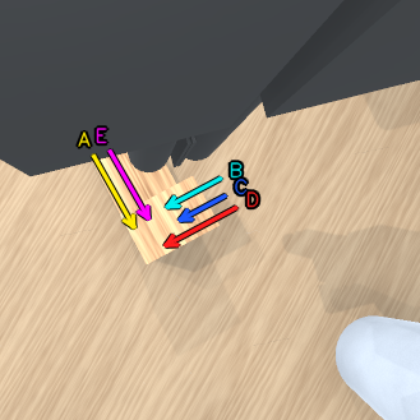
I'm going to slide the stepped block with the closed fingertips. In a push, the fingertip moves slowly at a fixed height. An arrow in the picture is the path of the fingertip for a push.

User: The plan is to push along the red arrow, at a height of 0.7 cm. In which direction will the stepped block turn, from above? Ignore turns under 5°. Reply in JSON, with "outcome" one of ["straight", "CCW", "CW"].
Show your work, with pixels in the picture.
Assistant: The push goes from (235, 207) to (166, 245).
In the picture, it goes mostly left.
The center of mass is at (156, 210).
The push's line passes below the center of mass.
Pushing left, below the center of mass, turns it clockwise.
Answer: {"outcome": "CW"}
